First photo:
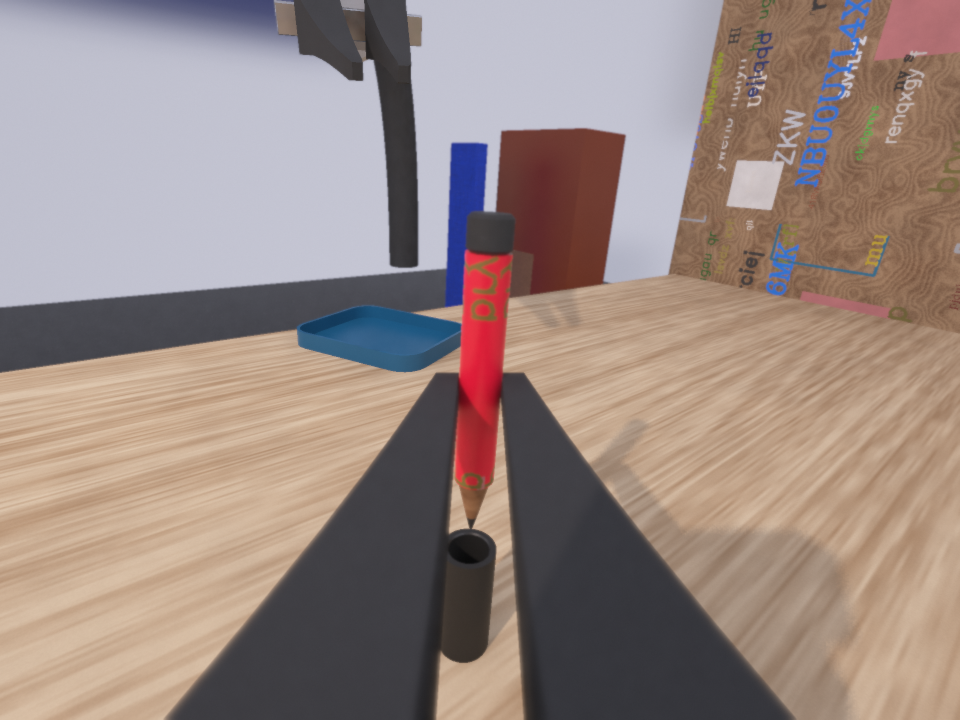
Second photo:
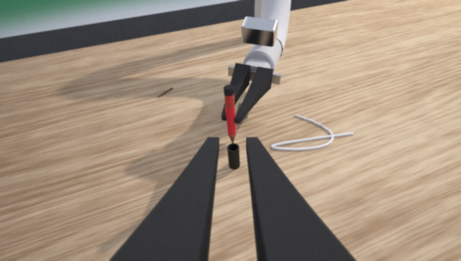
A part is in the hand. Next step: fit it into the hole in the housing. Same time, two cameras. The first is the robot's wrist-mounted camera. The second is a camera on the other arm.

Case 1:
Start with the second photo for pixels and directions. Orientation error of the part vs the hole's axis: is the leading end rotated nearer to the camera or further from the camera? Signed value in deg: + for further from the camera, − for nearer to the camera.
0

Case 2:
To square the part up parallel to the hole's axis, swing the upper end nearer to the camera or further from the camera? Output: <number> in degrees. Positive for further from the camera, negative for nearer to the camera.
0

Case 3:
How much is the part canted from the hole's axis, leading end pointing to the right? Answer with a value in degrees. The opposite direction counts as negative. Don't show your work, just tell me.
0
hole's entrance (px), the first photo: x=469, y=547
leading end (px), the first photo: x=470, y=527
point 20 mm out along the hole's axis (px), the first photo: x=472, y=494
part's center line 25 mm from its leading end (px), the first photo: x=475, y=457
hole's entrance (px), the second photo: x=233, y=147
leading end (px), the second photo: x=232, y=143
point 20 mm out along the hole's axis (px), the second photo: x=232, y=137
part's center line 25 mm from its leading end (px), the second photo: x=231, y=130
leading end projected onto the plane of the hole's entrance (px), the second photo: x=233, y=147
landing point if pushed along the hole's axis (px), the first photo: x=469, y=547
